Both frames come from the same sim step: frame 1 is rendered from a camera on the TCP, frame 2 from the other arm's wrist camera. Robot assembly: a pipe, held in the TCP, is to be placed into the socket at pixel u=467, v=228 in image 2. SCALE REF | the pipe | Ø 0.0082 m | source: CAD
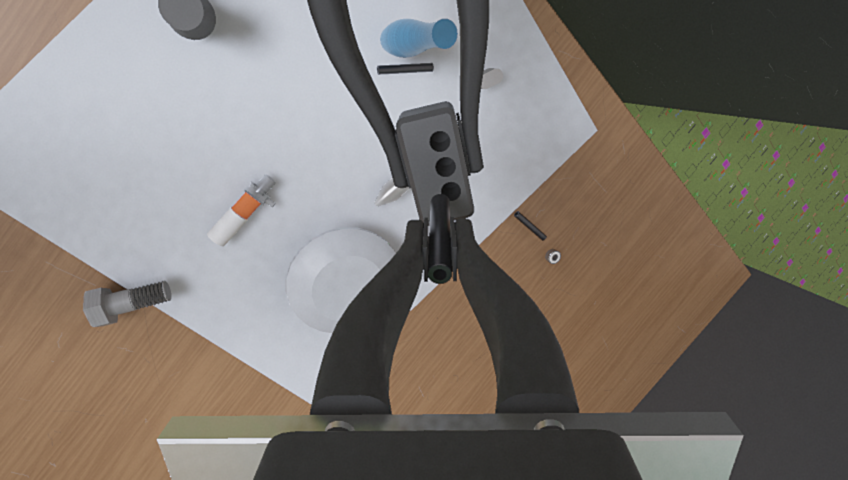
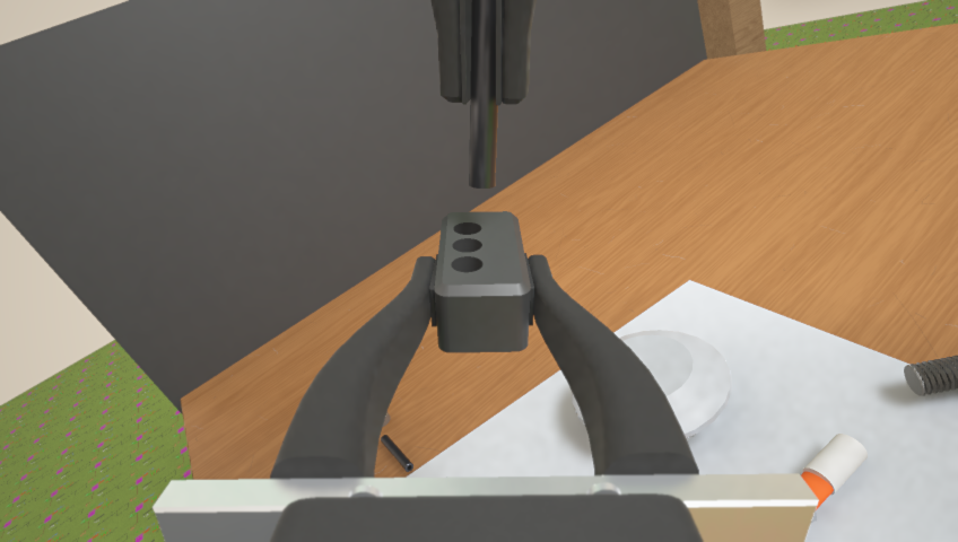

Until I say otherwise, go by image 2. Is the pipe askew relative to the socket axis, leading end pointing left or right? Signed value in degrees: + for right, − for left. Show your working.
Leading end at (482, 185)
50 mm back along its center line: (486, 5)
If it were straight, that would be at (480, 5)
The difference has a component of 7.1 px right
At about 3.75 px/mm, that's 7.1 / 3.75 = 1.9 mm
Its rear end leans asin(1.9 / 50) = 2° that way, so its leading end points left
Answer: -2
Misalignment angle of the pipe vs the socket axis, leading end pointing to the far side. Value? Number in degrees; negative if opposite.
-7
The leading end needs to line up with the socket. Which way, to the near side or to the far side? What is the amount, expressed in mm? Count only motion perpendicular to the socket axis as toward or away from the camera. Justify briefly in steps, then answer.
Image 2: leading end at (482, 185), socket at (467, 228)
Image 1: leading end at (440, 202), socket at (450, 191)
Let g be the gap along the axis, d the offset away from image 2's camera, and s the offset to the right in image 2
s ≈ 4.9 mm
In image 2 it looks 13.3 mm out along the axis: 0.9 g + 0.44 d - 0.01 s = 13.3
In image 1 it looks 4.2 mm out along the axis: 0.31 g + 0.94 d + 0.11 s = 4.2
Solving: g = 15.4 mm, d = -1.2 mm
Answer: 1.2 mm to the far side
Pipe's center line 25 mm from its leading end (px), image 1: (440, 231)
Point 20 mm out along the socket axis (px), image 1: (452, 206)
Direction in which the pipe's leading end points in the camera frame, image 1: [0.03, -0.52, 0.86]
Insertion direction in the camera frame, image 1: [0.02, -0.41, 0.91]
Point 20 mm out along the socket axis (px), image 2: (465, 170)
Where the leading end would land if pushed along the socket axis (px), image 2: (482, 229)
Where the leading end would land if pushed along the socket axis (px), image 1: (439, 191)
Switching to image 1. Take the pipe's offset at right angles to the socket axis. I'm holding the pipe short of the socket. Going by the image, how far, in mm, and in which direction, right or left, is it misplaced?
5.0 mm, left
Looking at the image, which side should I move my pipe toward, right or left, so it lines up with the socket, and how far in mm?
Right, 5.0 mm
